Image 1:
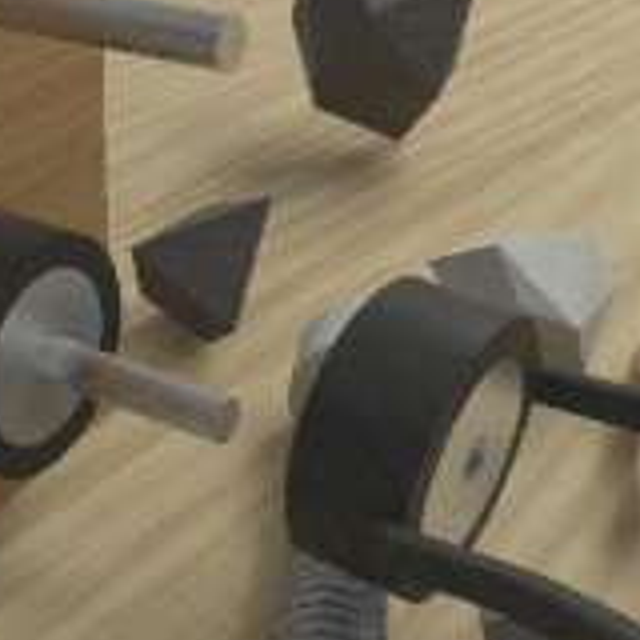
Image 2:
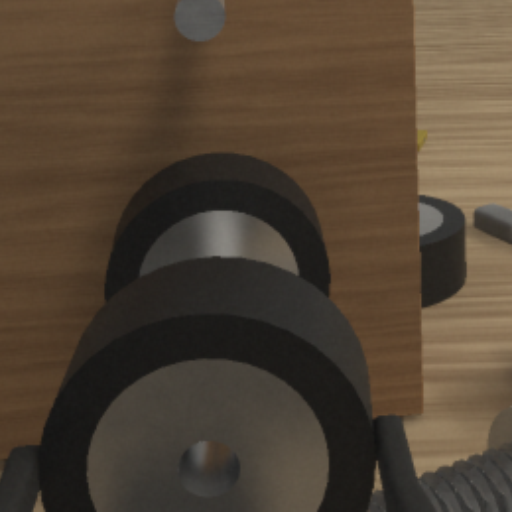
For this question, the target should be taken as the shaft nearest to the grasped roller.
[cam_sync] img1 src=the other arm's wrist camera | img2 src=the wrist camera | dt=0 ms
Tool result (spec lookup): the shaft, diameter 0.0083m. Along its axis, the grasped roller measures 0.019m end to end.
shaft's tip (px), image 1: x=227, y=421
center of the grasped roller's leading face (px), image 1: x=363, y=416
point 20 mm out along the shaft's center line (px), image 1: x=336, y=458
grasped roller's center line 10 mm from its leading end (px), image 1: x=420, y=439
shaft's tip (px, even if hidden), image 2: x=219, y=375
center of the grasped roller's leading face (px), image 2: x=220, y=394
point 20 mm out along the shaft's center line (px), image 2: x=219, y=437
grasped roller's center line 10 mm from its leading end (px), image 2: x=214, y=431
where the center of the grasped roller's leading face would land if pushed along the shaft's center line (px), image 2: x=220, y=325
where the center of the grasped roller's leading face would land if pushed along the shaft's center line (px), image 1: x=229, y=372
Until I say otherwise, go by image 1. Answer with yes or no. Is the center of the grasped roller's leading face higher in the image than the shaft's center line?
yes
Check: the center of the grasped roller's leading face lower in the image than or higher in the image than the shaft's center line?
higher
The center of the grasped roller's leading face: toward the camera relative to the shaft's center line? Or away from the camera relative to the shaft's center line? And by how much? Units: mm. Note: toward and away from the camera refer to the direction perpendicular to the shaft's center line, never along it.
5 mm toward
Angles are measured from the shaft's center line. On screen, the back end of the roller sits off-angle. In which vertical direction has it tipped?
Down
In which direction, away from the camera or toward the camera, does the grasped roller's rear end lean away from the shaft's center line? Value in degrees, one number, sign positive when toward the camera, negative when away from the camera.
3
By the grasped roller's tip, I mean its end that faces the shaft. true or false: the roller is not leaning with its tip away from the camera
false
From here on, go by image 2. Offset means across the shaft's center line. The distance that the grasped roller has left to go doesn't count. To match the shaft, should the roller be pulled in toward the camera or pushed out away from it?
Pushed out
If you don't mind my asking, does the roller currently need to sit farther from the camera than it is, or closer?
farther
